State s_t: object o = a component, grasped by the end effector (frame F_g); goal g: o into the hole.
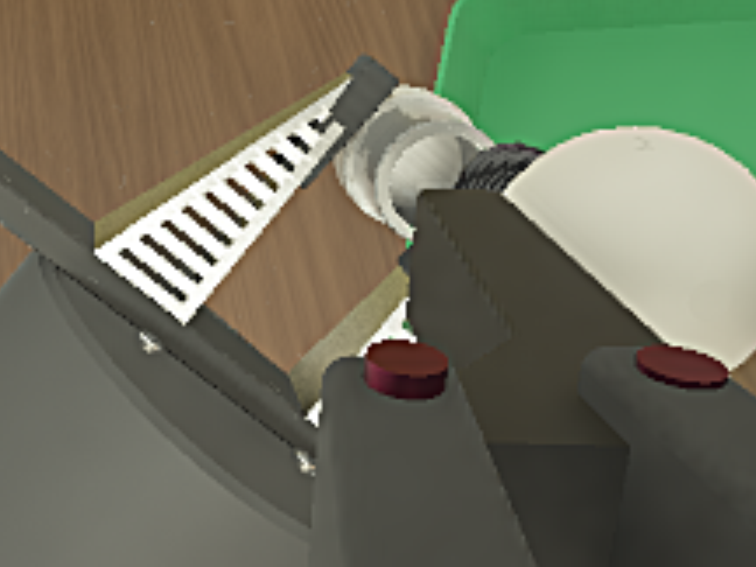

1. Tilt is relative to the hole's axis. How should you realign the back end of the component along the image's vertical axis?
Tilt it down

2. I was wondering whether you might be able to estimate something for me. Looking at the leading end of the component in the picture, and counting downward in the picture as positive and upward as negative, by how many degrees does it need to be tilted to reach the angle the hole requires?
-3°

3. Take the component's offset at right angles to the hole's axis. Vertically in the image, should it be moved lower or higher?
Lower

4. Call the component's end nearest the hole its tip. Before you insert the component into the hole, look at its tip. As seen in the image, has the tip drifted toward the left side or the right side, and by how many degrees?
The left side, 2 degrees

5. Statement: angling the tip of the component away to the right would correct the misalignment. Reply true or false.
true

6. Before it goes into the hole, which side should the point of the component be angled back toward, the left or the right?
It should be angled back toward the right.
